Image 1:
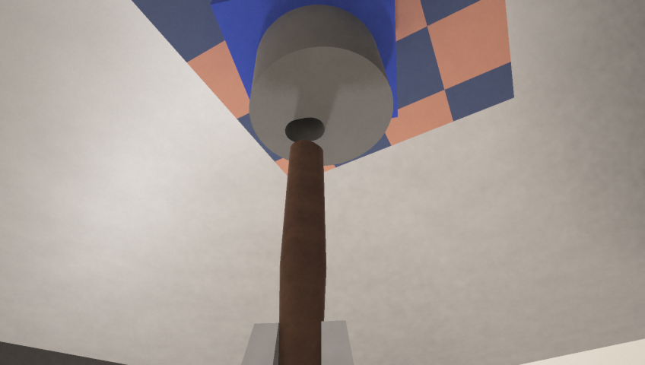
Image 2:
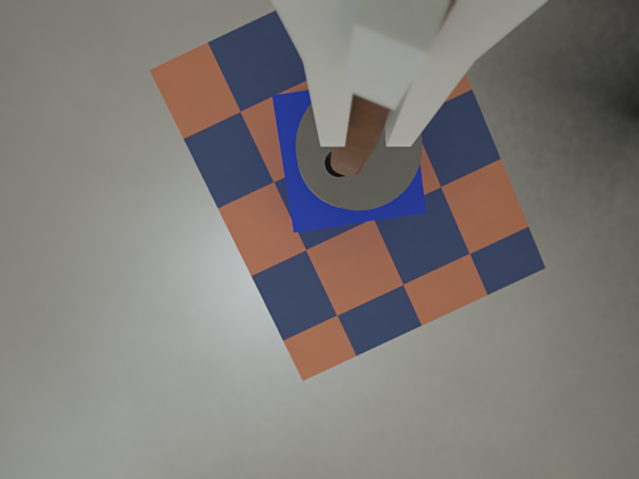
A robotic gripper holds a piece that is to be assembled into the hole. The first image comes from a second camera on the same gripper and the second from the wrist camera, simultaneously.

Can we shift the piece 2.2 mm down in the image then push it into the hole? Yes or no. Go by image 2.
No. That move goes the wrong way. Swing the piece's rear end 2 deg right and 5 deg down in the image, pivoting on its leading end. Roll it 31 deg counterclockwise, as seen from its rear end. Shift the piece 2.2 mm up in the image. Then guide it straight in.
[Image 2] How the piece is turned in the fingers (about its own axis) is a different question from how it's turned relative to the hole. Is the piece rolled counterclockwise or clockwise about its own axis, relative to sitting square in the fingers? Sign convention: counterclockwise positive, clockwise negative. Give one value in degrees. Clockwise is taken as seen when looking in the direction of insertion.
-22
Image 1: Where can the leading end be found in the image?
[306, 146]
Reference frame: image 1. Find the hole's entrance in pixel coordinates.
[304, 130]
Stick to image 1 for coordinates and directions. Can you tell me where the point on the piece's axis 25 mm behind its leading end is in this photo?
[305, 185]
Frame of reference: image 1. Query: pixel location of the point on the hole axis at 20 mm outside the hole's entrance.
[305, 161]
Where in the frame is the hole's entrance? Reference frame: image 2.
[343, 162]
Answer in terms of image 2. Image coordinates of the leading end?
[345, 165]
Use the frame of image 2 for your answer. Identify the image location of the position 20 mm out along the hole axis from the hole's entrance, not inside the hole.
[347, 158]
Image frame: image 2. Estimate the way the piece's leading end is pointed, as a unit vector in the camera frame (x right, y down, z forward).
[0.00, -0.01, 1.00]
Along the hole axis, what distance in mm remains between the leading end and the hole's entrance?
8.0 mm
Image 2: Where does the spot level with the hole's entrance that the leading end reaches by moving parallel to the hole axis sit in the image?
[344, 167]
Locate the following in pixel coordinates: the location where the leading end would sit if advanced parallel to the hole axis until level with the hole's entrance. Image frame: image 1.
[306, 134]
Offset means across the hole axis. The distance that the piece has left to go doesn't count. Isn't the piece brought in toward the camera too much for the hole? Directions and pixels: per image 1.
No
